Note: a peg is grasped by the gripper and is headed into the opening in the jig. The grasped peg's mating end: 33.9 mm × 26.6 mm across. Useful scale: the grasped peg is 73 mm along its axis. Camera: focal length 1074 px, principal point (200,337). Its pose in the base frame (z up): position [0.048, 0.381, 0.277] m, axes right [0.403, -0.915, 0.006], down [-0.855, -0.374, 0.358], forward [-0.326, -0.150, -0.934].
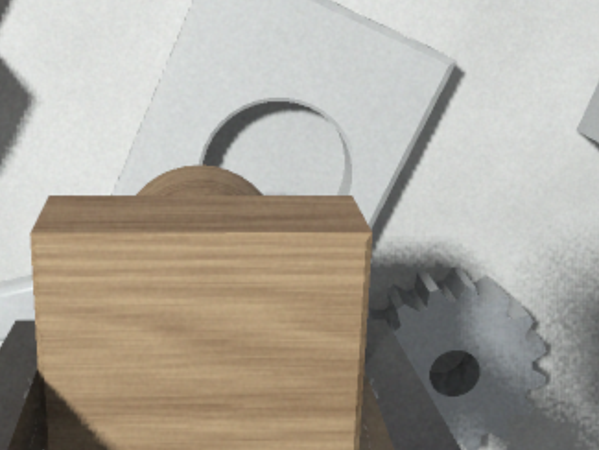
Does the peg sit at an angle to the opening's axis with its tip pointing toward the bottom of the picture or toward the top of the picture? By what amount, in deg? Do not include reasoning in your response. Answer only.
Up, 1 degree
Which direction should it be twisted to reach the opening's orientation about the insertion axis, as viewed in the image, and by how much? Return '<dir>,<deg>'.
clockwise,24
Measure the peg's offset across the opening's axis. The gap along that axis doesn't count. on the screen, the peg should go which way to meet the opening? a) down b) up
b
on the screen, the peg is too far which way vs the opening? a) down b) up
a
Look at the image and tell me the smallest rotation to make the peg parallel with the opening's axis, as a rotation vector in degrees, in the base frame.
[0, 1, 0]
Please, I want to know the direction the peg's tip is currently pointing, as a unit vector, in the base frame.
[0.02, 0.01, -1.00]
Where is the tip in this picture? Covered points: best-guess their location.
(199,245)
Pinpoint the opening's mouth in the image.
(277,178)
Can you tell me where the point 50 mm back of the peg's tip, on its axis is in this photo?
(200,334)
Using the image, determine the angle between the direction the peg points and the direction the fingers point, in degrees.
7 degrees
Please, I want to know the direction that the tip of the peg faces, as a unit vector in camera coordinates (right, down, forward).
[-0.01, -0.37, 0.93]
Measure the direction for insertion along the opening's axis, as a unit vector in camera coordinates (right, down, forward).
[-0.01, -0.36, 0.93]
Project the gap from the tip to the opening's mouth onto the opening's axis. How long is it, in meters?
Unclear when looking along the axis: roughly 0.0300 to 0.0580 m. A side view would settle it.
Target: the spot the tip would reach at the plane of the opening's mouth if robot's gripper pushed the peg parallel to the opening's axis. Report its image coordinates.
(198,195)
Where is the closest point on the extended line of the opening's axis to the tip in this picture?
(292,225)
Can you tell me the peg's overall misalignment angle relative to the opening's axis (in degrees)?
1 degree
